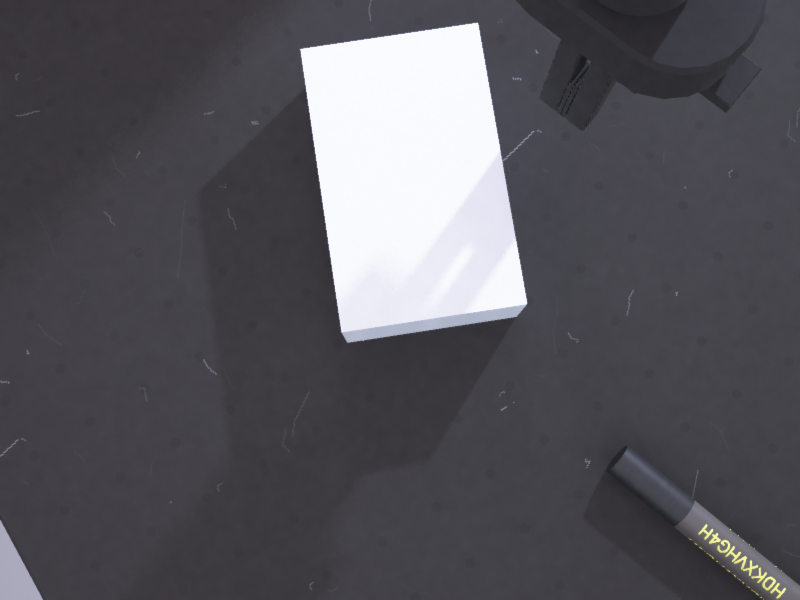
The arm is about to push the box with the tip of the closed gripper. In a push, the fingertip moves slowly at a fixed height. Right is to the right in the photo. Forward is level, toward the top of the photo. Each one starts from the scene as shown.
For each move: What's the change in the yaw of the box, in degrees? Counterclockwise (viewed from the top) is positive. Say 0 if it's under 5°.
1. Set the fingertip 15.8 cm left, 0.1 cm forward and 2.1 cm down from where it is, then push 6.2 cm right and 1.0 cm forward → -21
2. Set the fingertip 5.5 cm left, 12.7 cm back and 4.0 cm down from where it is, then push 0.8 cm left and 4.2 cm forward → 0
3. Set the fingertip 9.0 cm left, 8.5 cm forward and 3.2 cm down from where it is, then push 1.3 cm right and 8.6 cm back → 0
